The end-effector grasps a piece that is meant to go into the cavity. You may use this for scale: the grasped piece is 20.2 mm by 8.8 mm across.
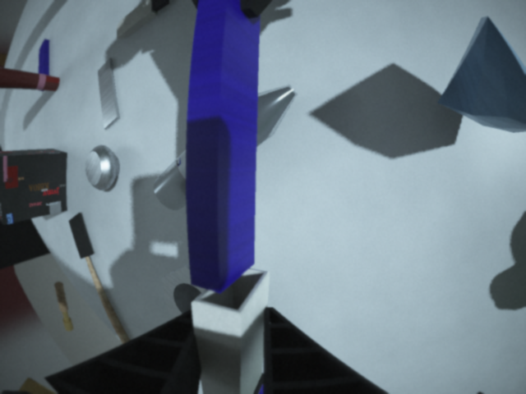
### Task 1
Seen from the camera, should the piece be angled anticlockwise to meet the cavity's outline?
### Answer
Yes

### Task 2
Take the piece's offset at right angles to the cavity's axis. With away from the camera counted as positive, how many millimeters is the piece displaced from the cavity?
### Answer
5.6 mm

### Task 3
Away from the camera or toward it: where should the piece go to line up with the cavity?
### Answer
Toward it

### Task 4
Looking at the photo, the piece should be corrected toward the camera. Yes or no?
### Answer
Yes

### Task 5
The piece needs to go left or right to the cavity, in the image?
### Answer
Right

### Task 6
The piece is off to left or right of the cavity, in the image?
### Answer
Left

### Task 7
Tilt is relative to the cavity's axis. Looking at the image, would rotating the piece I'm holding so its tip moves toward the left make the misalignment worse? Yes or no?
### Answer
No

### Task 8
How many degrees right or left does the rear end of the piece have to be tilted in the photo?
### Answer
2° right.

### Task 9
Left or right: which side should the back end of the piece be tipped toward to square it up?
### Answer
Right
